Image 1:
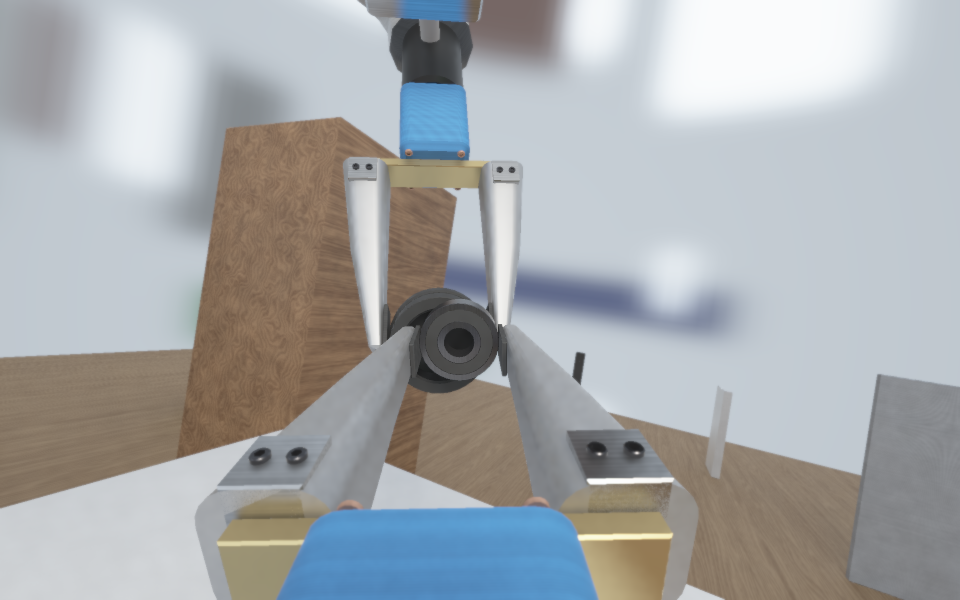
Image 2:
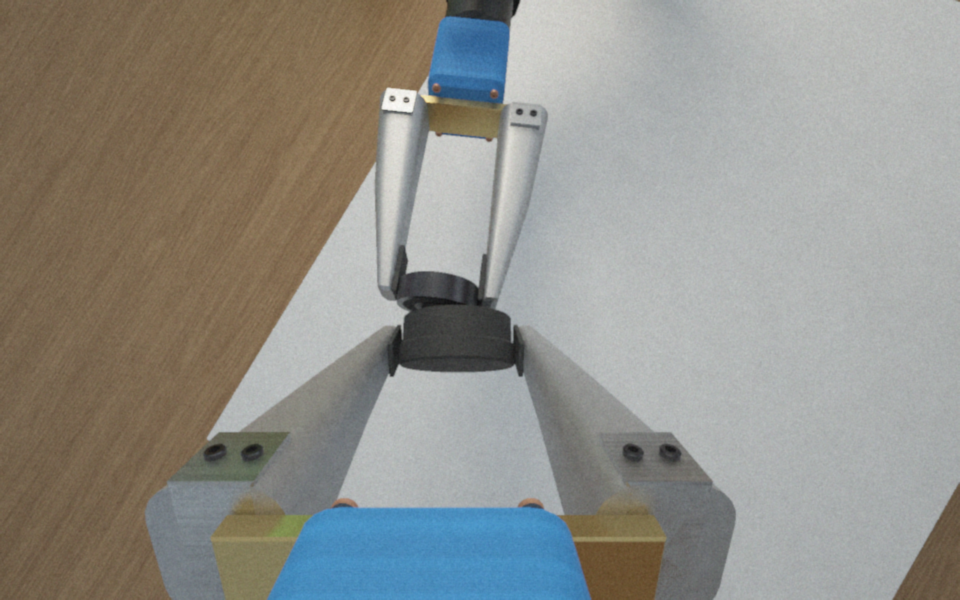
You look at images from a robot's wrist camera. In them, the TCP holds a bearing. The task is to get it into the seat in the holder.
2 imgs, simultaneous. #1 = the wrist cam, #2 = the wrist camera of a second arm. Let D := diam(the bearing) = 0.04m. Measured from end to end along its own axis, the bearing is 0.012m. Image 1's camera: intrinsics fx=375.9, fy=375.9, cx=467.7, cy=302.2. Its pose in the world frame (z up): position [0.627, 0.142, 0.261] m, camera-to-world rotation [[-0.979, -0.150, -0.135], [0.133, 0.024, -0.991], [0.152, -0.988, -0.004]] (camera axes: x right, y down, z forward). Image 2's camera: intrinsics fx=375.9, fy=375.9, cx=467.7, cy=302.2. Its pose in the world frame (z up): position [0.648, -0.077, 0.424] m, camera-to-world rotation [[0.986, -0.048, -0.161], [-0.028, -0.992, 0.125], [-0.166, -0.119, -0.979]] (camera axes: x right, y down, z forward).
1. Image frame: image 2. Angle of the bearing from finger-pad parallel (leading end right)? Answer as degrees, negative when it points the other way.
0
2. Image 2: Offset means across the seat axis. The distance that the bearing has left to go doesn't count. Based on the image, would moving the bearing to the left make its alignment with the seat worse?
Yes
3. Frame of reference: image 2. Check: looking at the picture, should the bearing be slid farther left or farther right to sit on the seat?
Farther right
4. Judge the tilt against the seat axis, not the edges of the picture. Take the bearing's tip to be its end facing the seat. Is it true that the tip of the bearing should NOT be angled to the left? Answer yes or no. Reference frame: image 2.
yes
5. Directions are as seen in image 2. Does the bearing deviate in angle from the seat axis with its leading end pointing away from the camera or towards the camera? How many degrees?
away, 1 degree
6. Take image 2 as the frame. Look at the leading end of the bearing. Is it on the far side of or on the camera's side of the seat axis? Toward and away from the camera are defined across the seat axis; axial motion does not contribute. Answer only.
camera's side
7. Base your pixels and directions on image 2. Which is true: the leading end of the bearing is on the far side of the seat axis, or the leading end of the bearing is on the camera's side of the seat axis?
camera's side
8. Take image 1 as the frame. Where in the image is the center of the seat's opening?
(440, 346)
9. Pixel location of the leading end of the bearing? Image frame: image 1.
(459, 335)
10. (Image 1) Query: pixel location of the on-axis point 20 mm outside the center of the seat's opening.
(441, 358)
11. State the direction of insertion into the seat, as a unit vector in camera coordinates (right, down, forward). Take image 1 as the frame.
[-0.11, -0.19, 0.98]
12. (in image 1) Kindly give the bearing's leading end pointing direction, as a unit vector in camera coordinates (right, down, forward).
[0.00, -0.18, 0.98]
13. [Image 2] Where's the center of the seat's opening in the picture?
(457, 319)
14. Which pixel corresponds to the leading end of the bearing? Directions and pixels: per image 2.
(436, 308)
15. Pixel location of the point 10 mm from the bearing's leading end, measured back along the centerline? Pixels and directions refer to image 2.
(439, 289)
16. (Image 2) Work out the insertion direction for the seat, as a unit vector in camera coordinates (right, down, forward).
[0.00, 0.96, -0.29]
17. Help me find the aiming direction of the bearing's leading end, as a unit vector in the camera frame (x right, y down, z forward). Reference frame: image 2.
[-0.11, 0.95, -0.28]
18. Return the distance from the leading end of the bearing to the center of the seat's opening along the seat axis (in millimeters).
3.9 mm
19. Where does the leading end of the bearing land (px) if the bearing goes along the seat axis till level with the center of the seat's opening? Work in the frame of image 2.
(436, 316)
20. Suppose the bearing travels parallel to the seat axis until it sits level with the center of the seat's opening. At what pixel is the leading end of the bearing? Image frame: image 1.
(459, 333)
